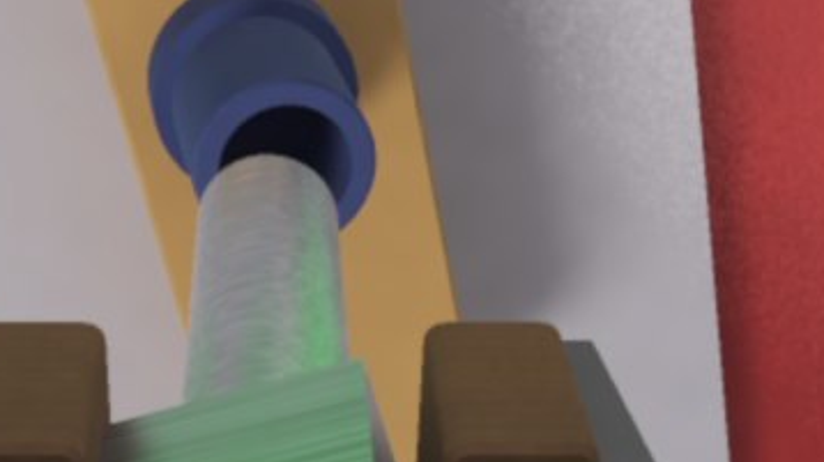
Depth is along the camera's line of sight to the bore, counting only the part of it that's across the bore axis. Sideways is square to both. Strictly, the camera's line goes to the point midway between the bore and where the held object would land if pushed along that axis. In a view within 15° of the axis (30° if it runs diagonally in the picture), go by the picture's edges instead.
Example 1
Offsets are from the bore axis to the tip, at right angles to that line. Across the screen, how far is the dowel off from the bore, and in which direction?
3.3 mm to the left
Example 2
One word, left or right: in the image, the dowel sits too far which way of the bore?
left
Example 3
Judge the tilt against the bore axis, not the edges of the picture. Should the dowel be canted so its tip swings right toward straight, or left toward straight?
Left
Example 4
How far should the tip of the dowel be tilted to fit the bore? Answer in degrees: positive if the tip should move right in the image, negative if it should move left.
-8°
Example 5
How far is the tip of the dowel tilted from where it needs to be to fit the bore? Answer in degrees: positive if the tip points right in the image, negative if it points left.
+8°
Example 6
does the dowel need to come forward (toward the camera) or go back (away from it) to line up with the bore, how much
back, 4.6 mm
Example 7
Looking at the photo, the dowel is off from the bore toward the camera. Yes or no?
Yes
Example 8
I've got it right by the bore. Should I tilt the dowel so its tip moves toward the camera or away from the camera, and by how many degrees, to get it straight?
Tip toward the camera, 3°
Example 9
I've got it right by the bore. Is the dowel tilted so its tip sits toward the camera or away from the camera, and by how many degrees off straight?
Tip away from the camera, 3°
